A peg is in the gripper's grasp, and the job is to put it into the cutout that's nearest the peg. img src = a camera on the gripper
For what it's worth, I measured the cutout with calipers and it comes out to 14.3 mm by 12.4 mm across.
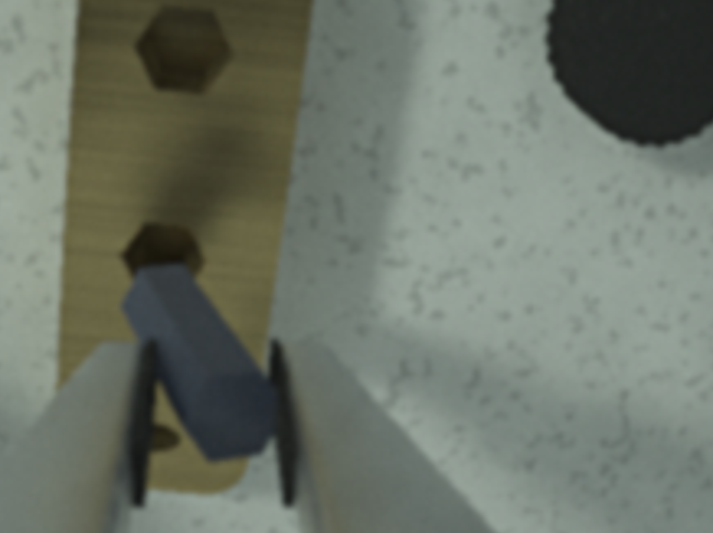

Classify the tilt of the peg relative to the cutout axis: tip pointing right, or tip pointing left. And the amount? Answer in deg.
left, 15°
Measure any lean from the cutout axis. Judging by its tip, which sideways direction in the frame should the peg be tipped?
Right
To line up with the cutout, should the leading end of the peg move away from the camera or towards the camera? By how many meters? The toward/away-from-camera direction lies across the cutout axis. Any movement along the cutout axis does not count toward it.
towards, 0.0006 m
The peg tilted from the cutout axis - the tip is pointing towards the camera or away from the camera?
away
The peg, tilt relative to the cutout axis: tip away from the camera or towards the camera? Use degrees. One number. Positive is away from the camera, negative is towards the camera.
7
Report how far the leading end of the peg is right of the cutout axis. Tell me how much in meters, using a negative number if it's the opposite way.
0.0006
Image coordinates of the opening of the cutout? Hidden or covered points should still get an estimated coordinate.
(163, 260)
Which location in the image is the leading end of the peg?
(162, 301)
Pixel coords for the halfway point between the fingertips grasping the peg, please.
(212, 365)
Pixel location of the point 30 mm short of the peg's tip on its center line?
(214, 384)
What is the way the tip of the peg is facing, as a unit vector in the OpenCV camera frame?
[-0.26, -0.27, 0.93]
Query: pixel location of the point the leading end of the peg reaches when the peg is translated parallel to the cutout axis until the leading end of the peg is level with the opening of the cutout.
(167, 264)
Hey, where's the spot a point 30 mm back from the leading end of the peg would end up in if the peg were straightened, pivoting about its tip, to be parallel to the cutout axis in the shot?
(150, 405)
